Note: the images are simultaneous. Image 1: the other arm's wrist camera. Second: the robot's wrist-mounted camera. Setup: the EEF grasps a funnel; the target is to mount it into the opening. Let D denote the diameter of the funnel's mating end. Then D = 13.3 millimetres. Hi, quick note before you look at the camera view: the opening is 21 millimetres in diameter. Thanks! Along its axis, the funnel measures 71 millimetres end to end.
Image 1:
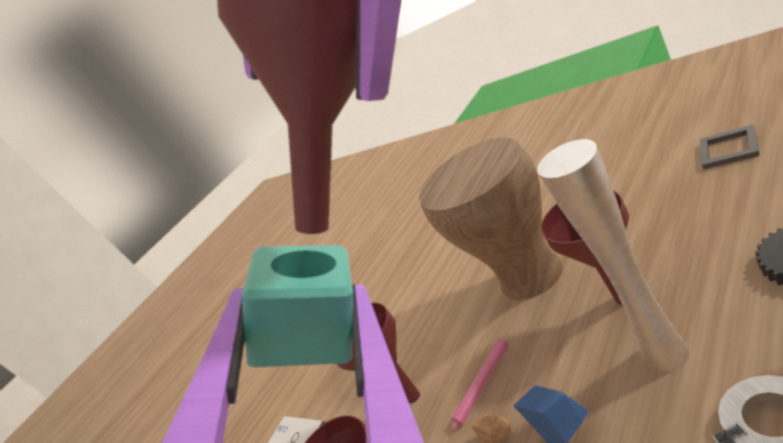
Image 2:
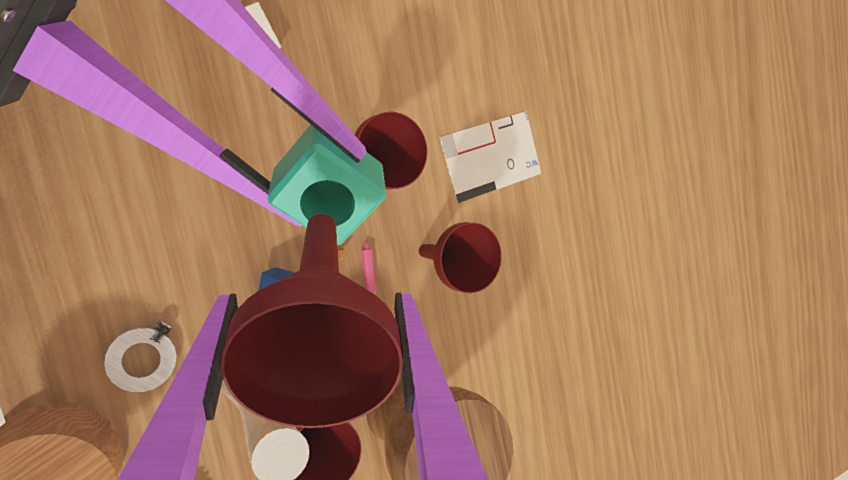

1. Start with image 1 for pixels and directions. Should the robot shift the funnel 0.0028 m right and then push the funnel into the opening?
No. That move goes the wrong way. Move the funnel 0.0028 m left. Then slide it straight in.
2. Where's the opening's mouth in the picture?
(303, 263)
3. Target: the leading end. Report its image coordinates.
(311, 228)
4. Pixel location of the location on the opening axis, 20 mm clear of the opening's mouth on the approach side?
(302, 204)
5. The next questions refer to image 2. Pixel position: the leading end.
(321, 226)
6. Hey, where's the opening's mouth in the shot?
(327, 204)
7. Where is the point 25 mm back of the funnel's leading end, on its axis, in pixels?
(319, 266)
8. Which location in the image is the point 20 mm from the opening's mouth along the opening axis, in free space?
(326, 232)
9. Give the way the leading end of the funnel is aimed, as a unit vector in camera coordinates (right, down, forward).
[-0.12, -0.56, 0.82]
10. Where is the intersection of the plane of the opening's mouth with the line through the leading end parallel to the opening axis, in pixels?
(322, 208)
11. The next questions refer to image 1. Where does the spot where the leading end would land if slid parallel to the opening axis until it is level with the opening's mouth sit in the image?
(312, 263)
